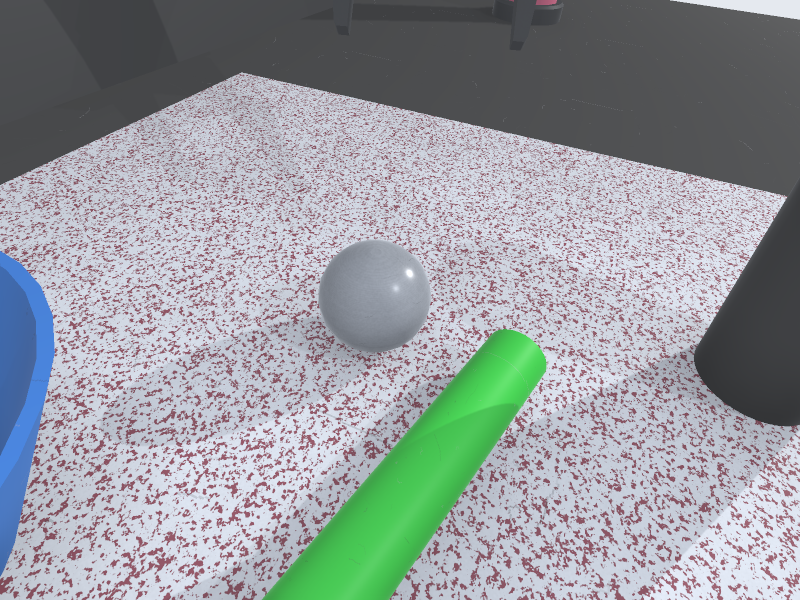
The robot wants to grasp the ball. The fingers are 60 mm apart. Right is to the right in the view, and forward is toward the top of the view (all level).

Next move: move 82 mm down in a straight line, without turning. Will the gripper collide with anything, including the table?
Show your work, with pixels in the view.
Path of the gripper's tip: (429, 38) to (412, 223)
Height above the table: 99 mm to 17 mm
Nothing is in the way.
Answer: No
